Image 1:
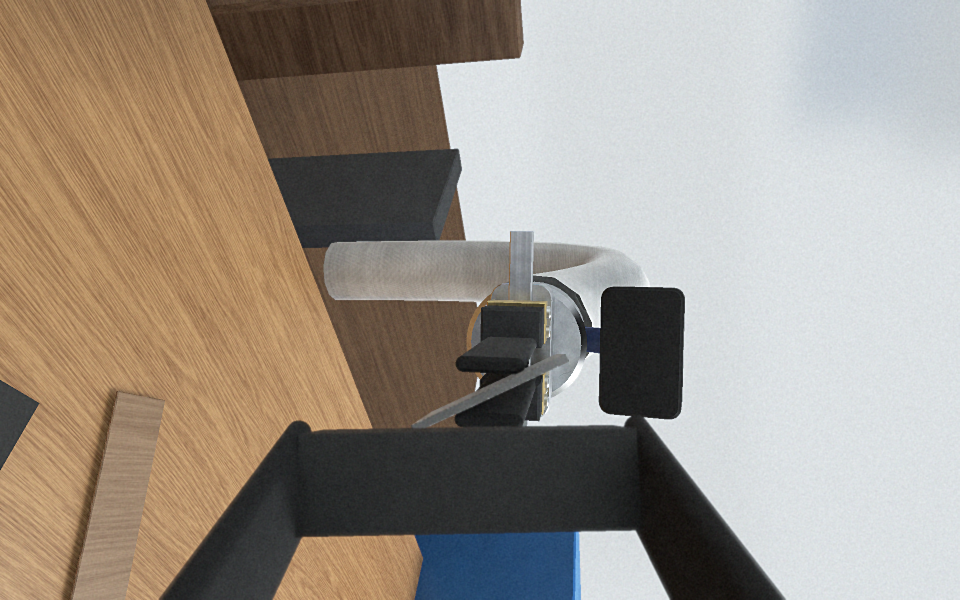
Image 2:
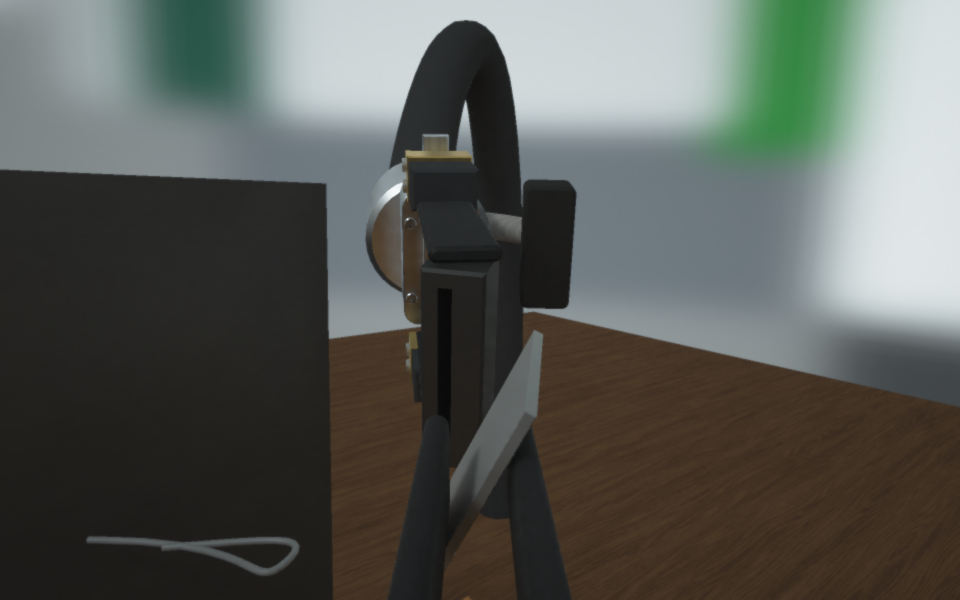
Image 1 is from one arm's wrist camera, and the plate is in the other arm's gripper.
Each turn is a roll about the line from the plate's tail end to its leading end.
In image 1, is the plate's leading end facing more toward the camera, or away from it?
toward

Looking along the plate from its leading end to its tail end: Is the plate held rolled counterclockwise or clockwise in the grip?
counterclockwise
